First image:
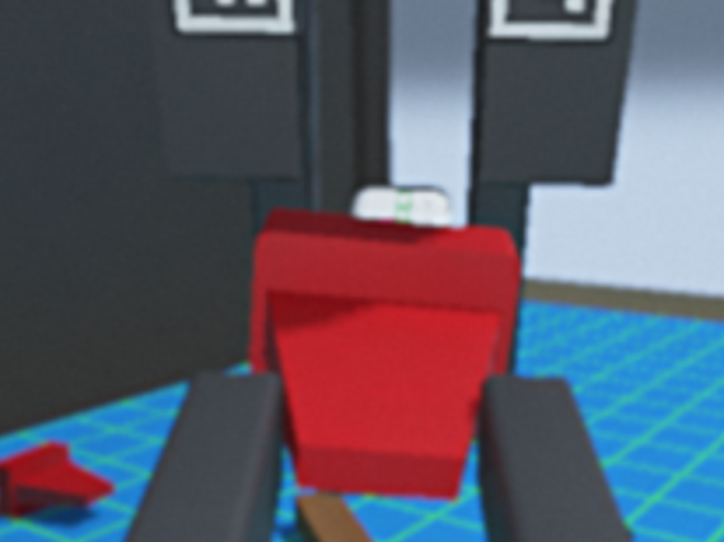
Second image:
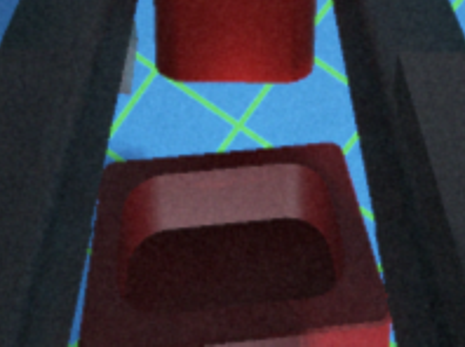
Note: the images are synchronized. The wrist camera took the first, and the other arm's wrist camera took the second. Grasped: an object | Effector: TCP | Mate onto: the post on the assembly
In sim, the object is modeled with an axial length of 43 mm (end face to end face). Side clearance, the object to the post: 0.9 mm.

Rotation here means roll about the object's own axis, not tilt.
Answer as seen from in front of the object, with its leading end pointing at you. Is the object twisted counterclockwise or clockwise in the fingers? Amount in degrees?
counterclockwise, 5.0 degrees
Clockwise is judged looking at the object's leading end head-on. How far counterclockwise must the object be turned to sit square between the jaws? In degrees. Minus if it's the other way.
-5.0
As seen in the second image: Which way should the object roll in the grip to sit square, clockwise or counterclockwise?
clockwise
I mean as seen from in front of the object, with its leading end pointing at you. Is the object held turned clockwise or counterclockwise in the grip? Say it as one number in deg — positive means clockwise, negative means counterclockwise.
-5.0
